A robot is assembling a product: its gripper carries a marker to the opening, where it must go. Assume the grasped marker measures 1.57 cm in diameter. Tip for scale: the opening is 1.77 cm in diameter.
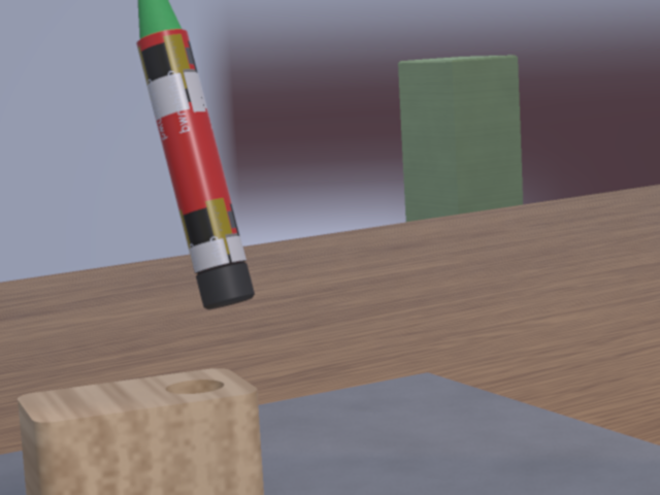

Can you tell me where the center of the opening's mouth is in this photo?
(195,386)
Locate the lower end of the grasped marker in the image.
(230,303)
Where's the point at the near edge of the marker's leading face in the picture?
(229,302)
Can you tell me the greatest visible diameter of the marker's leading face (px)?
46 px
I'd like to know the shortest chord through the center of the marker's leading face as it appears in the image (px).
3 px
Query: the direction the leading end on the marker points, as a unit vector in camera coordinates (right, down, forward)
[0.25, 0.96, -0.08]
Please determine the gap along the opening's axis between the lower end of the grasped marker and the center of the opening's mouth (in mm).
26.3 mm
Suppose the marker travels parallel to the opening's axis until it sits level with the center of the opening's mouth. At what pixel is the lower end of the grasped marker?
(235,391)
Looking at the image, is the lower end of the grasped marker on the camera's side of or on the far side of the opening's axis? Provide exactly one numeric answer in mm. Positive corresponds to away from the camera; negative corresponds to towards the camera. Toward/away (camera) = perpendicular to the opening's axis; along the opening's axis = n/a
-10.1
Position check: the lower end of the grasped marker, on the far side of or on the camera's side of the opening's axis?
Camera's side
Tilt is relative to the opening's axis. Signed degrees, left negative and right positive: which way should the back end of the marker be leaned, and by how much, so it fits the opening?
+10°
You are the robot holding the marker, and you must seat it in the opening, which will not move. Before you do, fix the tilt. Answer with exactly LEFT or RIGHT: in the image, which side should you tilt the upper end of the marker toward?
RIGHT
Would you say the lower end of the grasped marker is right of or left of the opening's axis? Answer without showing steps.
Right
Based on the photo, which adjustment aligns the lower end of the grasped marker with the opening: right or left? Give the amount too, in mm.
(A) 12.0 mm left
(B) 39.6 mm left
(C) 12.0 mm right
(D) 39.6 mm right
A
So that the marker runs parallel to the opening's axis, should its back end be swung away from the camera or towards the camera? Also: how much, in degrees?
Towards, 14°
